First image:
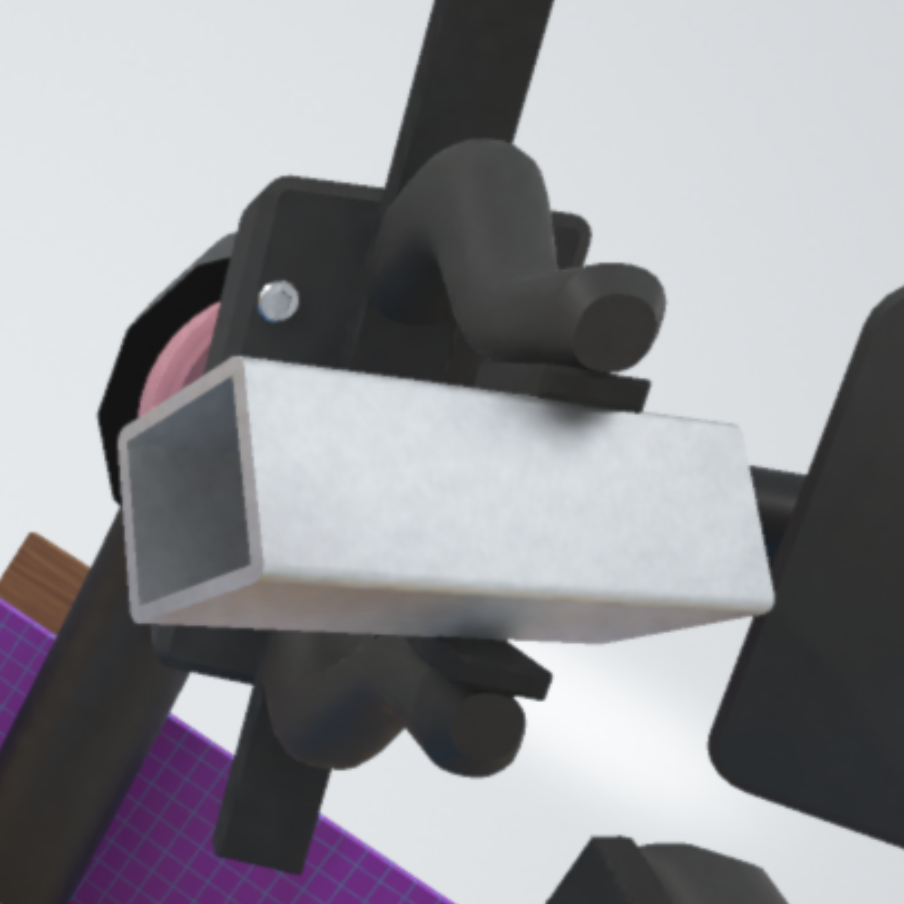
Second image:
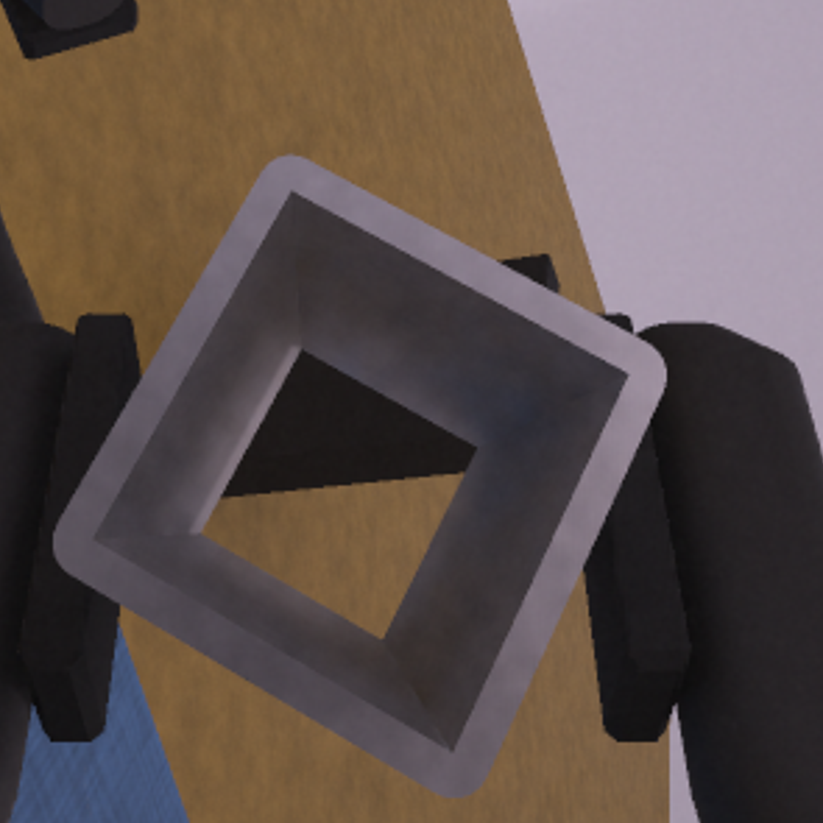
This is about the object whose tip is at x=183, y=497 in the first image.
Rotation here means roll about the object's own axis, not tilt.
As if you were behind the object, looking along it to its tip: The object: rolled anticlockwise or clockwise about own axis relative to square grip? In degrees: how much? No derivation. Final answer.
28.5 degrees clockwise

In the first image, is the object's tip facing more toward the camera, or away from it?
Toward

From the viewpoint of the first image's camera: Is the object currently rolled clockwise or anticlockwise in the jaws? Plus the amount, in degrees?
28.5 degrees anticlockwise

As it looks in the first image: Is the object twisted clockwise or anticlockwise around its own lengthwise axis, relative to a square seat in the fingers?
Anticlockwise

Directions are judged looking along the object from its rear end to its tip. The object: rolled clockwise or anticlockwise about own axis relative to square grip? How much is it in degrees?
28.5 degrees clockwise
